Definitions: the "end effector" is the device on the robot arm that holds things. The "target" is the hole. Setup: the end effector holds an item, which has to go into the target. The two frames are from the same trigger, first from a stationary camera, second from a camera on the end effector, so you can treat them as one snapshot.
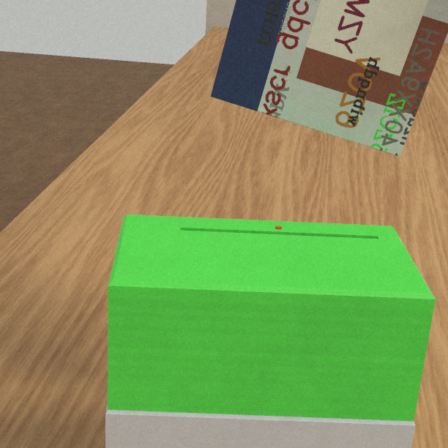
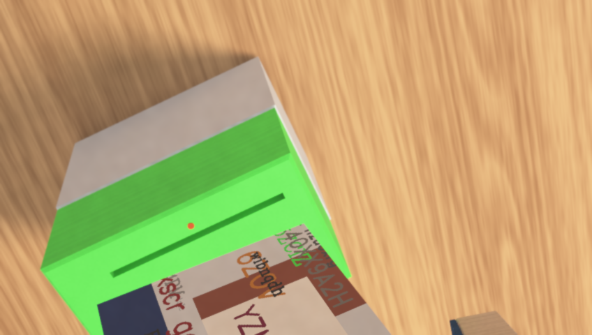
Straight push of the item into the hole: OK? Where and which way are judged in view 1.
Not yet. Swing the item's rear end 12 degrees to the left and 3 degrees further from the camera, pivoting on its tip. Roll it 12 degrees anticlockwise, as seen from its rear end. Move the item 4 mm to the left and 8 mm nearer to the camera. Then guide it straight in.
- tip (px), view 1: [304, 126]
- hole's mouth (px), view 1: [279, 233]
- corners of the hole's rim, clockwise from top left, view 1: [181, 227], [376, 236], [377, 238], [181, 230]
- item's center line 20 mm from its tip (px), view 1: [327, 54]
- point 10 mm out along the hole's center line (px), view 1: [282, 199]
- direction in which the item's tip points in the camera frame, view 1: [-0.25, 0.85, 0.47]
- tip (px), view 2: [204, 263]
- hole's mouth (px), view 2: [197, 235]
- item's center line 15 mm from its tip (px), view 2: [220, 297]
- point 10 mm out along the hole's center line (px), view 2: [198, 254]
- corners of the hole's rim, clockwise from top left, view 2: [110, 272], [281, 192], [284, 198], [113, 277]
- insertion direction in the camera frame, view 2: [-0.15, -0.44, 0.89]
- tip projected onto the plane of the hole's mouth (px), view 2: [200, 207]
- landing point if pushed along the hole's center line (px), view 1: [294, 223]
